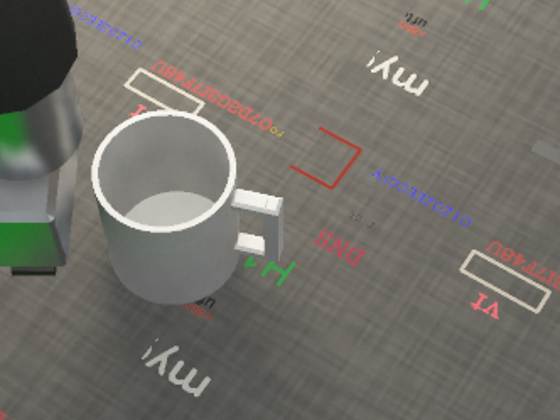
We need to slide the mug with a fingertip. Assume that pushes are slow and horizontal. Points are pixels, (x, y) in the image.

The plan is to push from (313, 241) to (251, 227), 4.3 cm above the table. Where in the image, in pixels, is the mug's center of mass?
(180, 217)

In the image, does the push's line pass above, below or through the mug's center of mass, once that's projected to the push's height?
Through it

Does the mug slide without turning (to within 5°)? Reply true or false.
true
